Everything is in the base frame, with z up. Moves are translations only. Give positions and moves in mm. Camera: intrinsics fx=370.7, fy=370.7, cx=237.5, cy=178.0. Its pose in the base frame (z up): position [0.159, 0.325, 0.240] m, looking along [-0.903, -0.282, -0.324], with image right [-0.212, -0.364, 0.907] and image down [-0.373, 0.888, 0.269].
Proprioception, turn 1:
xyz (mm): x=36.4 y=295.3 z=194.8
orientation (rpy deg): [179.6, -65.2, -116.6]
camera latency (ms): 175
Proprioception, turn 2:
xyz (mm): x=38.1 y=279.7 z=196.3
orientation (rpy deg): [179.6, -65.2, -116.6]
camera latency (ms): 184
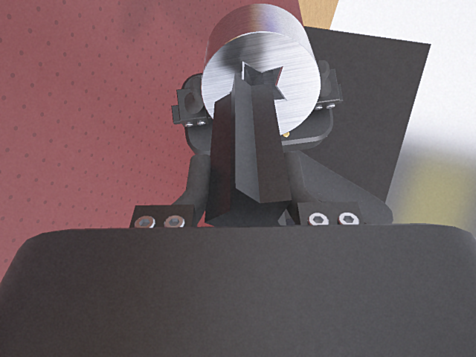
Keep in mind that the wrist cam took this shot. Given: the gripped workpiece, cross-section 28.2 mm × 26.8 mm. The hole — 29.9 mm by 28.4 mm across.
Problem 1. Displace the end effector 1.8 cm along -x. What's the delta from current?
x=-18.0 y=0.0 z=0.0
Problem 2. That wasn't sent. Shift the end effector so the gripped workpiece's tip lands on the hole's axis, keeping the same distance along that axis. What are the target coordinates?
x=33.1 y=278.9 z=202.7
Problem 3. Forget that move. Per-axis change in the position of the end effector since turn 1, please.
x=1.7 y=-15.6 z=1.5
